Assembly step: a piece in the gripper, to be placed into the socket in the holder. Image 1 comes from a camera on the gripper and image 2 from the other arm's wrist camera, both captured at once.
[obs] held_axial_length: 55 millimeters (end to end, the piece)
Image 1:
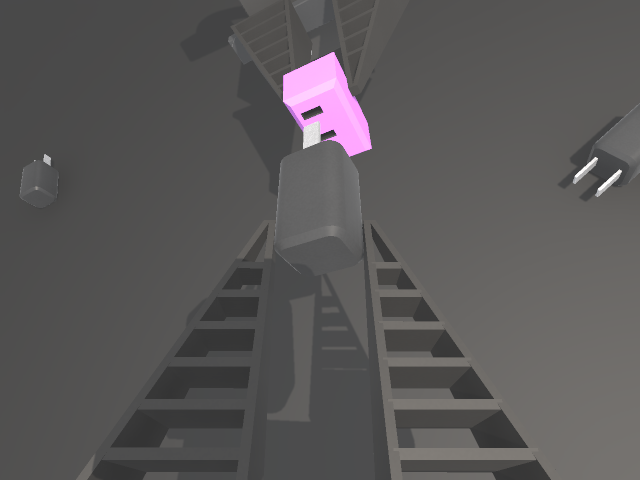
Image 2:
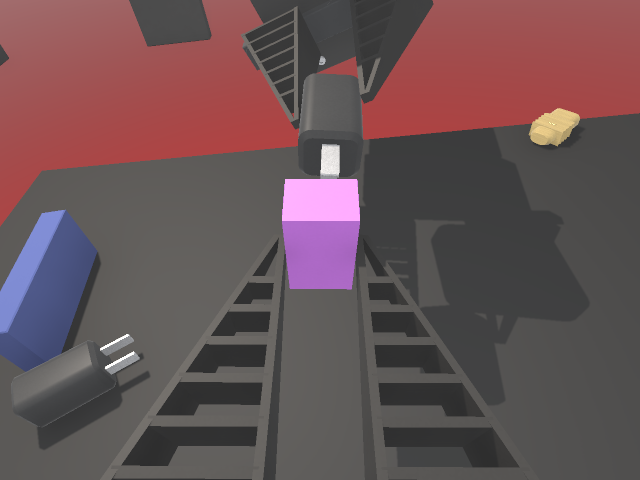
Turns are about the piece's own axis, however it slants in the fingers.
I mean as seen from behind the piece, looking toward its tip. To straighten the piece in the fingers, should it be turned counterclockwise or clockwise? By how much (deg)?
27 degrees clockwise
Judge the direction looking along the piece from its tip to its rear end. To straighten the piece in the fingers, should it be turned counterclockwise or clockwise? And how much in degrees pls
27 degrees counterclockwise
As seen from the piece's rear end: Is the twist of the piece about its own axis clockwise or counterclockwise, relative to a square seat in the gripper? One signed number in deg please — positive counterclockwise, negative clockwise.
27
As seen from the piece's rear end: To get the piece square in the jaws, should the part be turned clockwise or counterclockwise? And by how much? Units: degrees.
27 degrees clockwise
